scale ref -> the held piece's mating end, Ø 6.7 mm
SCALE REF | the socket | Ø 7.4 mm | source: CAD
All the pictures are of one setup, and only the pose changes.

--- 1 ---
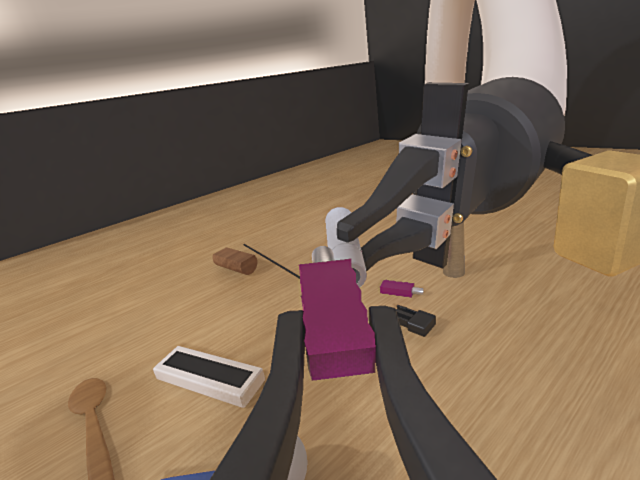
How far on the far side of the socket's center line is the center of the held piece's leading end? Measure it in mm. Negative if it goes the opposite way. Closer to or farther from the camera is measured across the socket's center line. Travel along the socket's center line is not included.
-9.9
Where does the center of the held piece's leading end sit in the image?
x=322, y=254
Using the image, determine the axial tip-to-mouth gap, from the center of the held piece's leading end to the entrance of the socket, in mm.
0.4

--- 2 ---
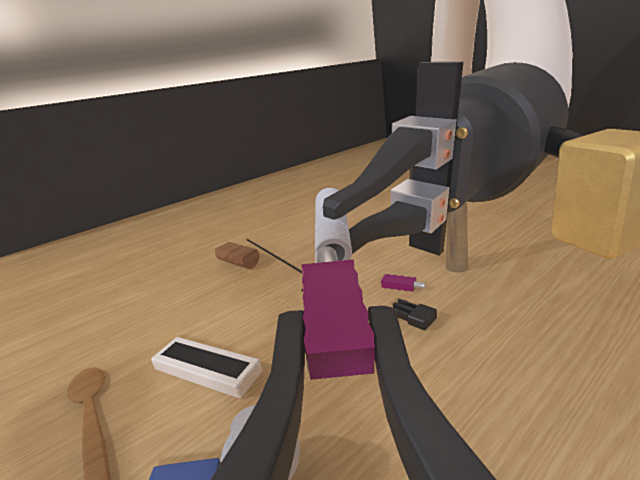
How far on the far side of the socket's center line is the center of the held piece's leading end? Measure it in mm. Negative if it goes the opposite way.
-0.6
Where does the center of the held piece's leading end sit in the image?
x=325, y=255
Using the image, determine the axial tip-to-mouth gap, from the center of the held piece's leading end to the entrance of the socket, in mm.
1.5

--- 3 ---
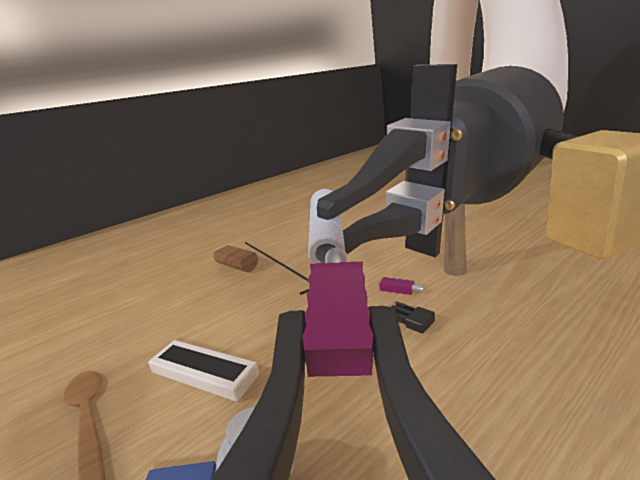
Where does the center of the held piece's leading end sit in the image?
x=336, y=256
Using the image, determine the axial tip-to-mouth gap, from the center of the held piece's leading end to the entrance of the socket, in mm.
1.8

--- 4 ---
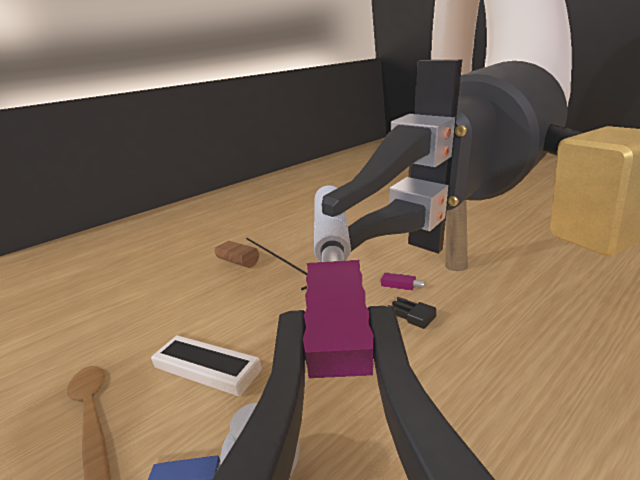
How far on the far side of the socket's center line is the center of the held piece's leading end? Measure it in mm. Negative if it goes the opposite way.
0.0
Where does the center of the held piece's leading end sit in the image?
x=332, y=254
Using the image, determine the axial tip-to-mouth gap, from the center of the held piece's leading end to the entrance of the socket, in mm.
2.3
